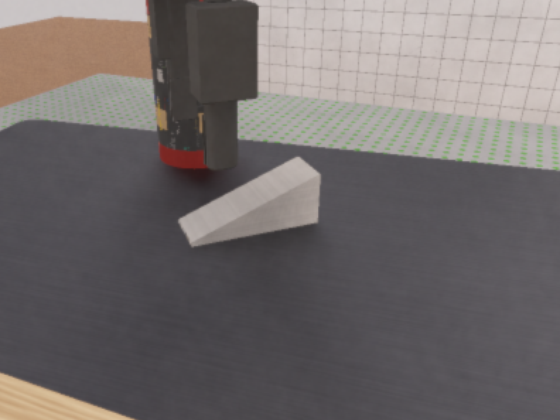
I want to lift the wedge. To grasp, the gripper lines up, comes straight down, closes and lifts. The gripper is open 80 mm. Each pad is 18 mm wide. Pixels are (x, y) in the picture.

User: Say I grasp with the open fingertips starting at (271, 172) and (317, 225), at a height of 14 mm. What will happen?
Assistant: It's held firmly, and lifts cleanly.
